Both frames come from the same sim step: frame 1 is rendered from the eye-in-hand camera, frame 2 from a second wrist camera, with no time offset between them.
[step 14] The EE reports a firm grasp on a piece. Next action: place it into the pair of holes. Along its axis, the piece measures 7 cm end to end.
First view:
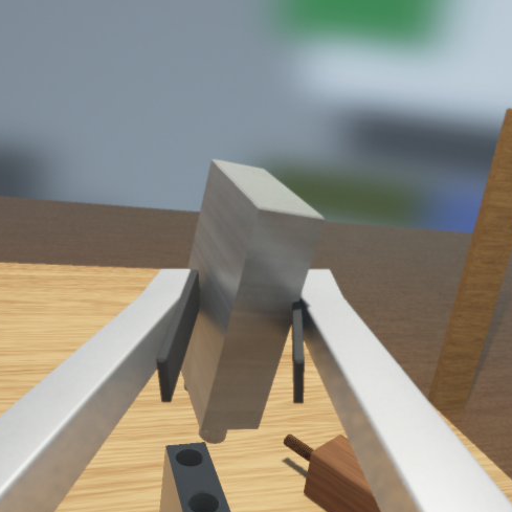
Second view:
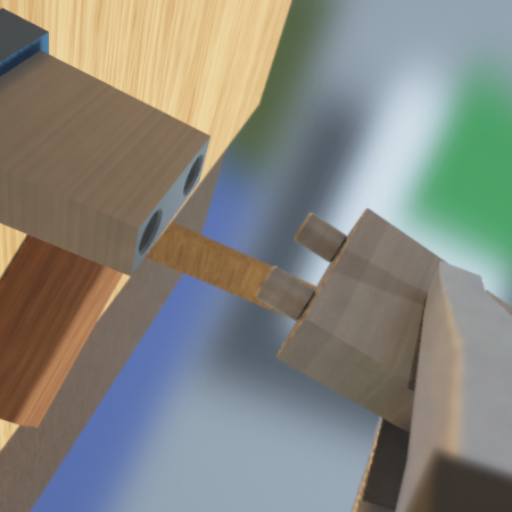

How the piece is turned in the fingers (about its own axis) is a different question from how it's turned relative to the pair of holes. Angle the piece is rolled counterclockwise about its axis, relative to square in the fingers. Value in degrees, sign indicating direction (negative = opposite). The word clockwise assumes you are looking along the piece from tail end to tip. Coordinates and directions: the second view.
+22
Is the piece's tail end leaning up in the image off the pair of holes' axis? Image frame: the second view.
No
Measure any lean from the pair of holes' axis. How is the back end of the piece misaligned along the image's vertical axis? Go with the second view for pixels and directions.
Tilted down
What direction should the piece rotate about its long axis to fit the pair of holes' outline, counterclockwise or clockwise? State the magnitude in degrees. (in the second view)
Clockwise, 1 deg
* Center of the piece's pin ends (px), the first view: (203, 410)
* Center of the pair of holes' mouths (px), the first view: (196, 477)
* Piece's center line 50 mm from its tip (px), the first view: (243, 257)
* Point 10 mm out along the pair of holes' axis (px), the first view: (199, 450)
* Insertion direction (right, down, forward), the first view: [-0.14, 0.94, 0.31]
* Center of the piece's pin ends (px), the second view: (284, 251)
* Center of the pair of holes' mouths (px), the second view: (173, 202)
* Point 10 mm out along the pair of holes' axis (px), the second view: (220, 223)
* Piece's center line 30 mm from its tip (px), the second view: (396, 322)
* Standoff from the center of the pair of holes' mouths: 24.1 mm
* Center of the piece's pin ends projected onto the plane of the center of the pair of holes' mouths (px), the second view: (173, 200)
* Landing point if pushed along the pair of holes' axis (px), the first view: (195, 477)
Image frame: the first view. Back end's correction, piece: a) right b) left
b
